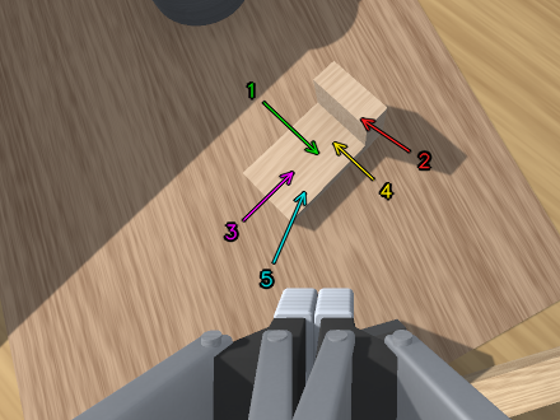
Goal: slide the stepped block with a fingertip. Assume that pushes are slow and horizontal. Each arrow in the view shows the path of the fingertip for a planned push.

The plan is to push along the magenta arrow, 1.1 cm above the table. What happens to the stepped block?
It slides along with almost no turn.
